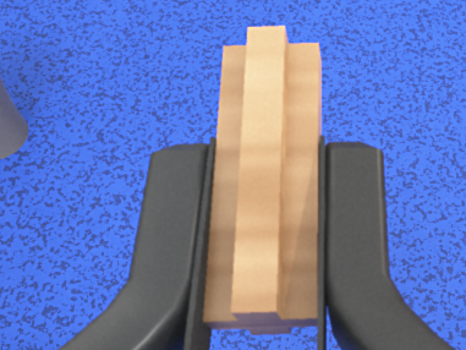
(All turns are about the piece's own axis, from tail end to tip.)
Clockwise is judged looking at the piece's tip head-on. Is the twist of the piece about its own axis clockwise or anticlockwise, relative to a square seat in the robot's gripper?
clockwise
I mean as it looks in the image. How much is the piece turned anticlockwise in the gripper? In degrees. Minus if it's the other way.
3
